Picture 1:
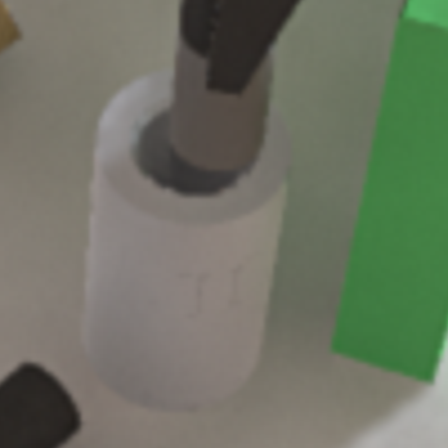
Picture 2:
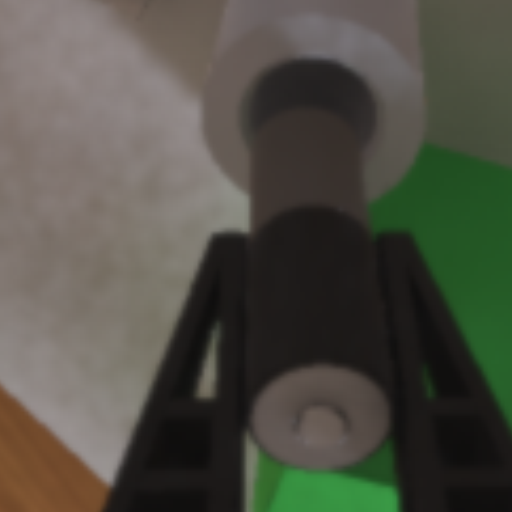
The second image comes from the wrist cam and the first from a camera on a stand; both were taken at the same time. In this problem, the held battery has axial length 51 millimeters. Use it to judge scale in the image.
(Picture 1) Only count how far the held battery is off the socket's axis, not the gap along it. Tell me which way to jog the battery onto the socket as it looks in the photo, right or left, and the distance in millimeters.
Left, 3.2 millimeters

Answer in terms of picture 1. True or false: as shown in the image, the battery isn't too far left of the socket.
True
